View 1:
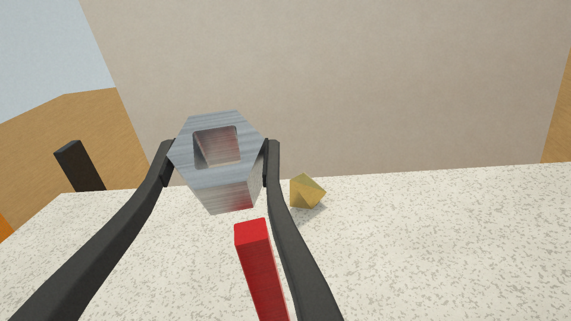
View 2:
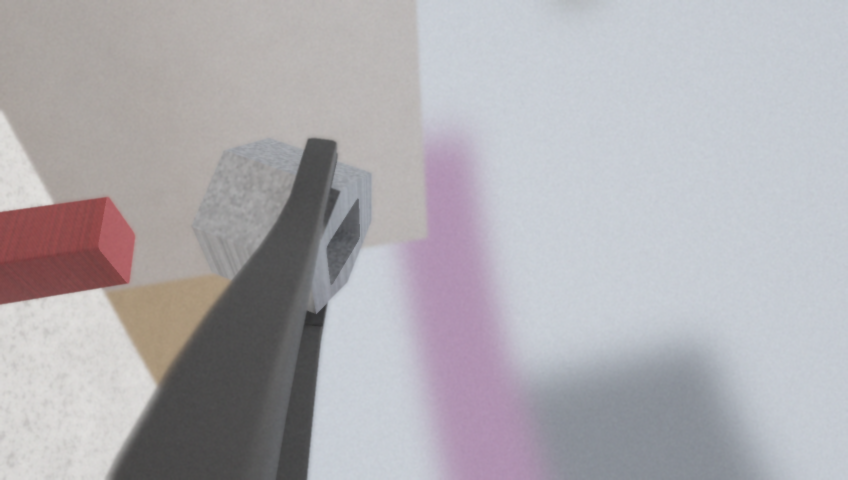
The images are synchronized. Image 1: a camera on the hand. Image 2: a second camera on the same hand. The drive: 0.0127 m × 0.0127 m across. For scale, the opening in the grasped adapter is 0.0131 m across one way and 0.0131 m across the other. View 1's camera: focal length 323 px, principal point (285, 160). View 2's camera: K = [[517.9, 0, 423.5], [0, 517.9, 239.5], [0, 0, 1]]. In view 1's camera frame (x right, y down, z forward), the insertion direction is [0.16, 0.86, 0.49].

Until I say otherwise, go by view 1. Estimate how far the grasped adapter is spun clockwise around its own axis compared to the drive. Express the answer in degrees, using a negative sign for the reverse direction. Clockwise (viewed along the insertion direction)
1
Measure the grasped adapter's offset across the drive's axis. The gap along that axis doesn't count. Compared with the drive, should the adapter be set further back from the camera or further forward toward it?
Further forward
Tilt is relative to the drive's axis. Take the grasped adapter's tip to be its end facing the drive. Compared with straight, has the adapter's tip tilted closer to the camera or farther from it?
Farther from the camera.
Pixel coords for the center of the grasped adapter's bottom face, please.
(228, 178)
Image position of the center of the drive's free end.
(250, 230)
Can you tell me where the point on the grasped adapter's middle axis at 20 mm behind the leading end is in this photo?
(217, 151)
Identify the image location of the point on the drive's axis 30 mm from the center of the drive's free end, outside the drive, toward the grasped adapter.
(231, 164)
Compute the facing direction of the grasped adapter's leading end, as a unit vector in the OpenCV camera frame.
[0.00, 0.46, 0.89]
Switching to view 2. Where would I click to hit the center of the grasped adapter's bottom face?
(239, 203)
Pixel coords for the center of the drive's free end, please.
(118, 240)
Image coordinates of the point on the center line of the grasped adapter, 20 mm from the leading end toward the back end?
(331, 237)
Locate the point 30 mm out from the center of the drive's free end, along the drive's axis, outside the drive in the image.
(277, 216)
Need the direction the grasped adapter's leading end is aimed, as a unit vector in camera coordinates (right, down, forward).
[-0.93, -0.33, 0.16]
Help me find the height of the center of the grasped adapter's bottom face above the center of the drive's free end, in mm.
23.3 mm
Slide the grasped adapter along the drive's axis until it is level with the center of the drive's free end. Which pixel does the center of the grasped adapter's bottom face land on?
(113, 222)
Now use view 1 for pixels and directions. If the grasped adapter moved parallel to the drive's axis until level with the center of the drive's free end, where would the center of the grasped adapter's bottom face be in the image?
(243, 228)
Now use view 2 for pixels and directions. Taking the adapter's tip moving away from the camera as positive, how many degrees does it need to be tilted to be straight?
-22°
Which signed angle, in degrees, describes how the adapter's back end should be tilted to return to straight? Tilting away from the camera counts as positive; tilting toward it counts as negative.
+22°
